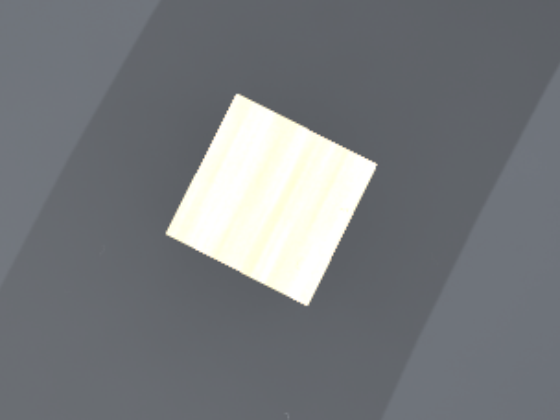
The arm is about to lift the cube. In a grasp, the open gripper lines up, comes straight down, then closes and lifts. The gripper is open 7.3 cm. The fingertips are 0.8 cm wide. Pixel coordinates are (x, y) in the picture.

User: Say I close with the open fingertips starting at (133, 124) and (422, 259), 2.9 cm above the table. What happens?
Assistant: It's held firmly, and lifts cleanly.
